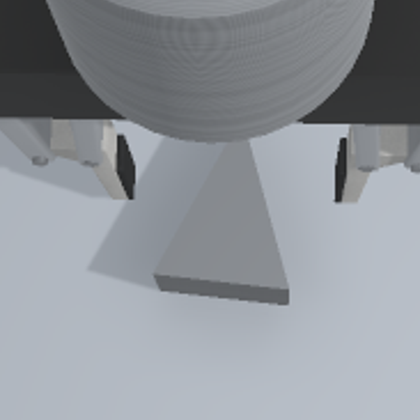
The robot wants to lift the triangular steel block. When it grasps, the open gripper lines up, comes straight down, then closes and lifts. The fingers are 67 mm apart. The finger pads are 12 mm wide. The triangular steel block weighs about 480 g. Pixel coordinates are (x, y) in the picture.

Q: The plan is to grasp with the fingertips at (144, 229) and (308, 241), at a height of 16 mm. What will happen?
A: It's held firmly, and lifts cleanly.
